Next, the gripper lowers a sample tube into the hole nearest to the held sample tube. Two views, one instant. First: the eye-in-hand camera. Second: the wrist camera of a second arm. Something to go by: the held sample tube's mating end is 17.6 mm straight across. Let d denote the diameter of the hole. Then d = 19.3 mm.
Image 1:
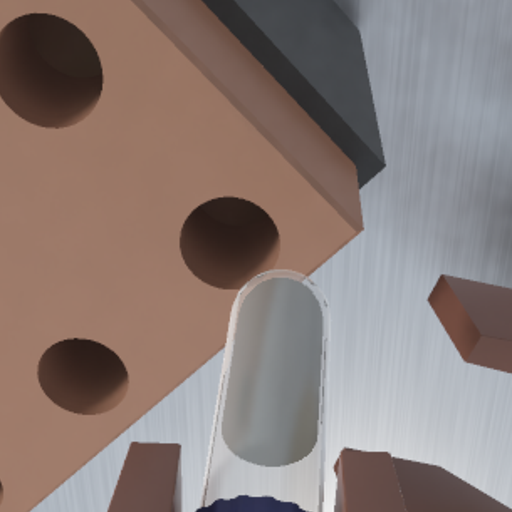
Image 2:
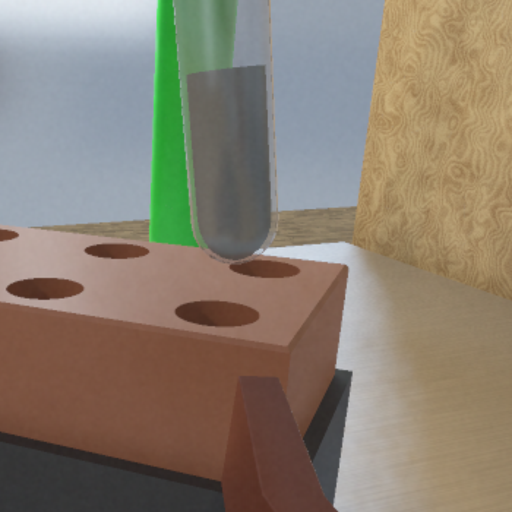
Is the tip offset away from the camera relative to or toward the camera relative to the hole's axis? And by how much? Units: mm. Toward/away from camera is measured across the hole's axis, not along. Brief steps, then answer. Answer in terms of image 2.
Image 2: tip at (237, 262), hole at (217, 313)
Image 1: tip at (283, 291), hole at (229, 244)
Let g be the gap along the axis, d the offset away from image 2's camera, and s the offset to the right in image 2
s ≈ 3.5 mm
In image 2 it looks 10.8 mm out along the axis: 0.95 g + 0.3 d = 10.8
In image 1 it looks 10.7 mm across the axis (right is positive): -0.92 d + 0.39 s = 10.7
Solving: g = 14.6 mm, d = -10.1 mm
=> 10.1 mm toward

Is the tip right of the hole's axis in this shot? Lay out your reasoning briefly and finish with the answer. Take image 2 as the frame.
Tip at (237, 262), hole at (217, 313)
Gap along the axis ≈ 14.6 mm
Pushed straight in, it lands at (231, 328)
Its miss has a component of 15.8 px right
Scale that way ≈ 4.57 px/mm
Offset = 15.8 / 4.57 = 3.5 mm
=> yes

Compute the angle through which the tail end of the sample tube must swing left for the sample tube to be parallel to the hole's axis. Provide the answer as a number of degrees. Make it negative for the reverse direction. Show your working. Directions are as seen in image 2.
Tip at (237, 262)
30 mm back along its center line: (228, 110)
If it were straight, that would be at (249, 109)
The difference has a component of 20.9 px left
At about 5.23 px/mm, that's 20.9 / 5.23 = 4.0 mm
Its tail end leans asin(4.0 / 30) = 8° that way, so its tip points right
=> -8
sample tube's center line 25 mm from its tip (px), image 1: (274, 381)
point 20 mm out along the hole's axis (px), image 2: (223, 225)
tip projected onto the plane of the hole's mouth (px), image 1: (284, 255)

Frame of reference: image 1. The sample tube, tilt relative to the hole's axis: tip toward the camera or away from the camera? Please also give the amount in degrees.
7 degrees toward
